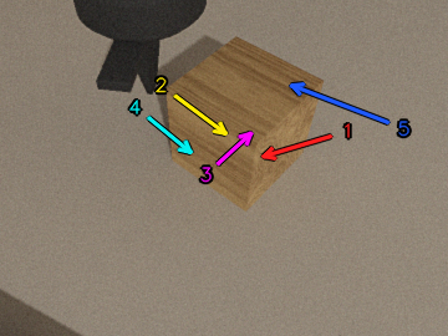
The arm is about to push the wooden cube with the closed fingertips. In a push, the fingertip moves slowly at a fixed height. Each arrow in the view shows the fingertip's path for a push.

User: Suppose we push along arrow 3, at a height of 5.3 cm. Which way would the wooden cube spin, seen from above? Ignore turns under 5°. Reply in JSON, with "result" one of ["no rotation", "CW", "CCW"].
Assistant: {"result": "CCW"}
